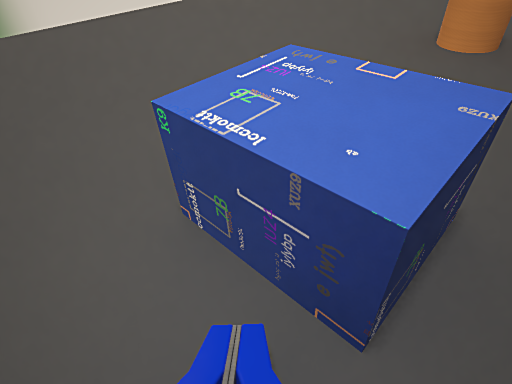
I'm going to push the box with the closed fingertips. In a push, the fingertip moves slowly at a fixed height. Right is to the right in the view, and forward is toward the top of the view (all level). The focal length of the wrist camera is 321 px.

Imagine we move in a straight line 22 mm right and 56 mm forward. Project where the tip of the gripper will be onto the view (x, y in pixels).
(294, 223)

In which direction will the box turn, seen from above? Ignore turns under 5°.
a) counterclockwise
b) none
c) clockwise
b
